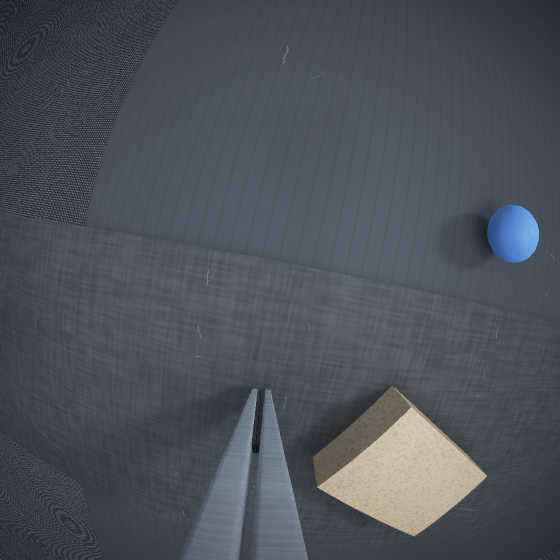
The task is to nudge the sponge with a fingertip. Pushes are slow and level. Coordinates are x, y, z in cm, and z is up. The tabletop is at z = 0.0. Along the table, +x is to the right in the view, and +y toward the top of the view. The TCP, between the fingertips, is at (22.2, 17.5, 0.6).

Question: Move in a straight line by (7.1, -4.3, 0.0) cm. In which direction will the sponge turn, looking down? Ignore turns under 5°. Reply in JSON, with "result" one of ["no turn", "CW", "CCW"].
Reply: {"result": "no turn"}

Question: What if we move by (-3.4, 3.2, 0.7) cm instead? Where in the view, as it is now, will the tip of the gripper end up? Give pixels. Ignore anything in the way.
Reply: (190, 337)
